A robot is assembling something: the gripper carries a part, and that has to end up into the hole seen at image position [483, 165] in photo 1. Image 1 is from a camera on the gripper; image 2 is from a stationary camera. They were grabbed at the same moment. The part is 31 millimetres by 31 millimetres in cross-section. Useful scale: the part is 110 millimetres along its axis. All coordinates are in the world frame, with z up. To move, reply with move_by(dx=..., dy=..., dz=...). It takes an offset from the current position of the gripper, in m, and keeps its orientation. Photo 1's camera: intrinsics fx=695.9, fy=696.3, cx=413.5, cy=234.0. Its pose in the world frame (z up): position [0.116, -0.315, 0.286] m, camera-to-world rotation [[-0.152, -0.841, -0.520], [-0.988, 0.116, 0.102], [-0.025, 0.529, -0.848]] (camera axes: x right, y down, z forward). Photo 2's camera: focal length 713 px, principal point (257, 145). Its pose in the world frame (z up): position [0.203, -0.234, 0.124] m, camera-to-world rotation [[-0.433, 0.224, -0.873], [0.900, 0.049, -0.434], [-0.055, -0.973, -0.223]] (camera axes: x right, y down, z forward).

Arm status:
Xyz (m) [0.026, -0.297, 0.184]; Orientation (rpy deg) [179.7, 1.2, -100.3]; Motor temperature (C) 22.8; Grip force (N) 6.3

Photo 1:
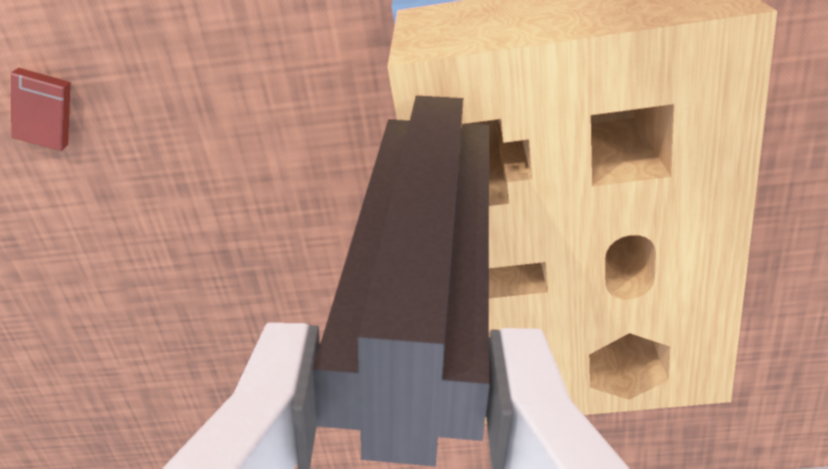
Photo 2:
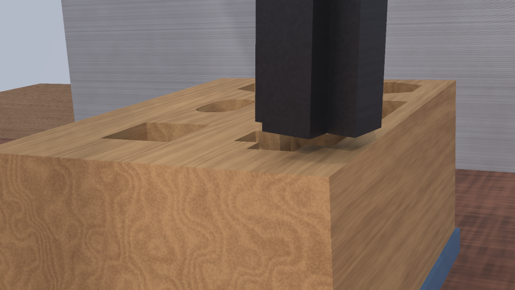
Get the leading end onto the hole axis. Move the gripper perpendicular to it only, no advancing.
move_by(dx=-0.013, dy=-0.013, dz=0.000)
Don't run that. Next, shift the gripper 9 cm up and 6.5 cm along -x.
move_by(dx=-0.065, dy=0.000, dz=0.090)
